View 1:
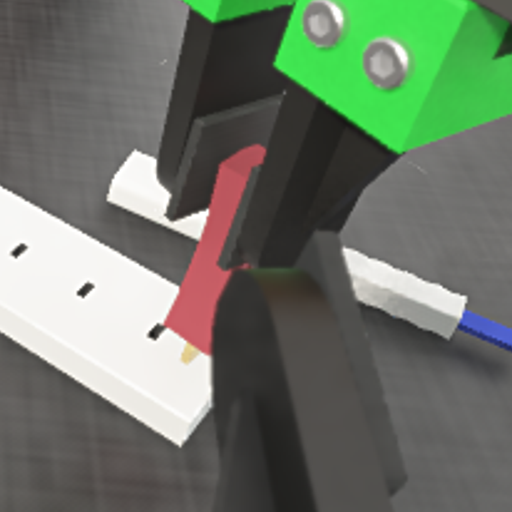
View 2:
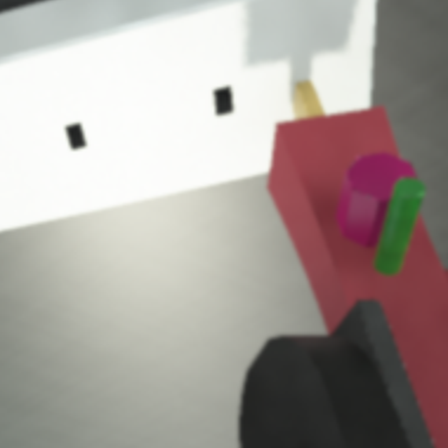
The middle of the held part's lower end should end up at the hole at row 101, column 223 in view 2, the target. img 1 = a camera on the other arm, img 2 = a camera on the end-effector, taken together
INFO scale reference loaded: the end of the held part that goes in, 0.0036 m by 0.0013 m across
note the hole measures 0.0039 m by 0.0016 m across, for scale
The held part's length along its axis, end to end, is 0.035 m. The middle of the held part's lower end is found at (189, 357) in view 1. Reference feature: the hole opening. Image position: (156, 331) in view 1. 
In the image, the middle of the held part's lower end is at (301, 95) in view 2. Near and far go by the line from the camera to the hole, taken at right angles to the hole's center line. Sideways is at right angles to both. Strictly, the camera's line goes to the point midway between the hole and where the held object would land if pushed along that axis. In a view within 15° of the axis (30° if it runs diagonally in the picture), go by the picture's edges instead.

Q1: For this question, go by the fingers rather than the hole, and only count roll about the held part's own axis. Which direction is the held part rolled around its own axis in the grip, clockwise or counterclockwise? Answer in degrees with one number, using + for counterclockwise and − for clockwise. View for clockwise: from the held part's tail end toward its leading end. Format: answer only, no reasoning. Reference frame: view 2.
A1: 14
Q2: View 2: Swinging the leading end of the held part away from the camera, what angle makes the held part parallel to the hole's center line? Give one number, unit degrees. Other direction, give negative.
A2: -2
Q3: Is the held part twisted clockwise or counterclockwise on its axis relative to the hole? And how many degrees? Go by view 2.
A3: clockwise, 7°
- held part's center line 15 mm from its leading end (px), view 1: (218, 282)
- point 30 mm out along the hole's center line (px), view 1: (209, 177)
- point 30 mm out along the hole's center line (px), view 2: (325, 421)
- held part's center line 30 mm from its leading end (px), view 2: (425, 410)
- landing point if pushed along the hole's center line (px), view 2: (300, 93)
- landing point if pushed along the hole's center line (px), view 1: (189, 358)
